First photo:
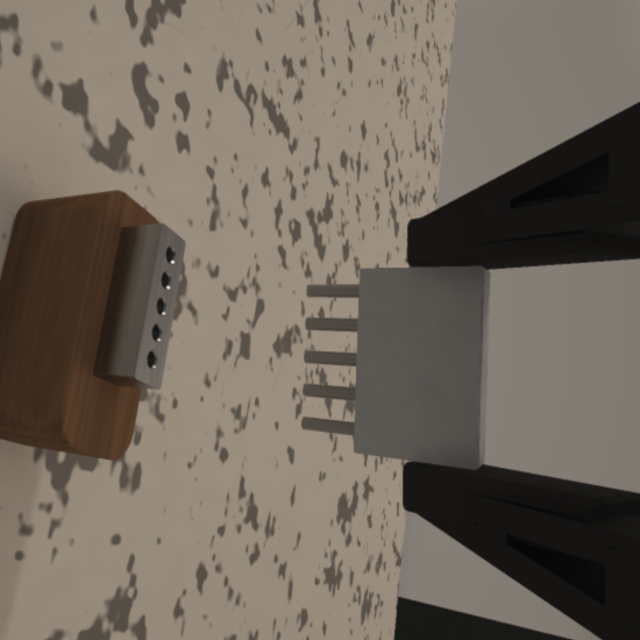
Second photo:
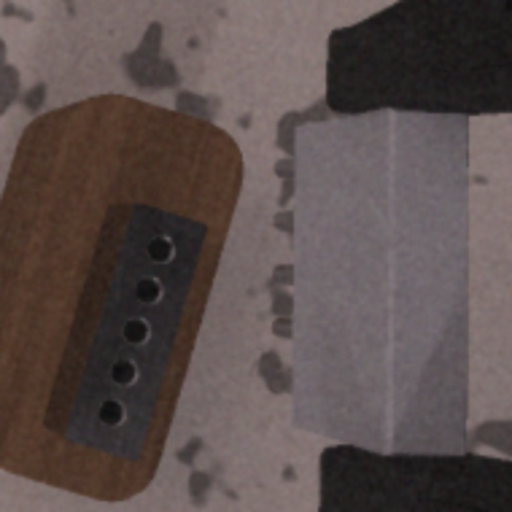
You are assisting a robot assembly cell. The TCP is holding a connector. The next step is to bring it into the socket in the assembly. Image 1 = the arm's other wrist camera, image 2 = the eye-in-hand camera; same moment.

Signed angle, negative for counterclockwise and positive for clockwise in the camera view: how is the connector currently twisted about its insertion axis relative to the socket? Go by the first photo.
-15.4°

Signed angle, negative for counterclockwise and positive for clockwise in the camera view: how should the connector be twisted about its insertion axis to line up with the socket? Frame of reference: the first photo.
15.4°

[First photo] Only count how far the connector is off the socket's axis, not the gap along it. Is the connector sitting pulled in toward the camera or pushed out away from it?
Pulled in toward the camera, 4 mm.

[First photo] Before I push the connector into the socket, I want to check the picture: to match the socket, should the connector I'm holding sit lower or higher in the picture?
higher

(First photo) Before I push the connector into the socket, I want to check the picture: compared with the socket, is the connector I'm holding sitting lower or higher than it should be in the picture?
lower
